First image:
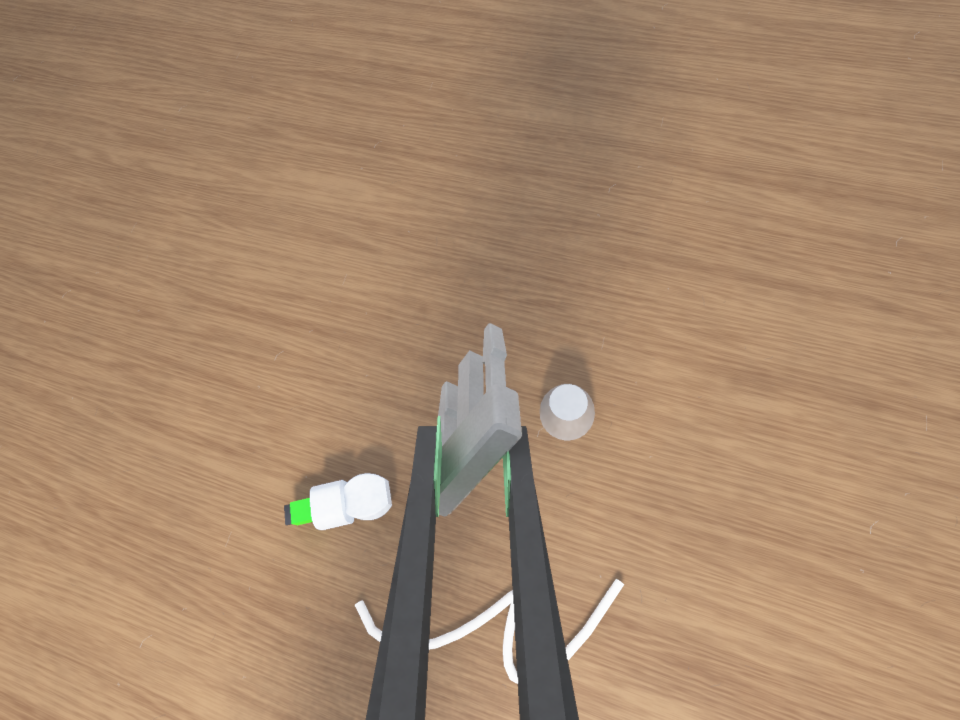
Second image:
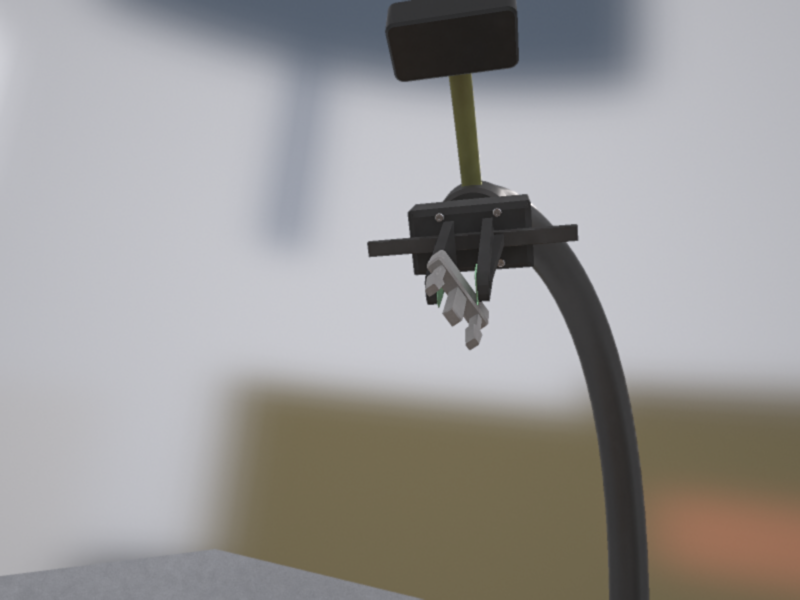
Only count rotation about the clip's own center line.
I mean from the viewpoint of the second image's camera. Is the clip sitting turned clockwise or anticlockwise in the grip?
anticlockwise
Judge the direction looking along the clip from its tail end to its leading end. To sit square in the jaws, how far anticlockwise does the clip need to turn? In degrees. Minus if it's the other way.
31
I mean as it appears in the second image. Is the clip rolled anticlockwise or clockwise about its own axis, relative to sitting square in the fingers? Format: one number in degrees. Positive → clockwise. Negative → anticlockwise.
-31
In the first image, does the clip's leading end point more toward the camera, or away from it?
away
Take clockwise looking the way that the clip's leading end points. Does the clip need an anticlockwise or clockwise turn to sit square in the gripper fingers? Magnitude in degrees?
31° anticlockwise
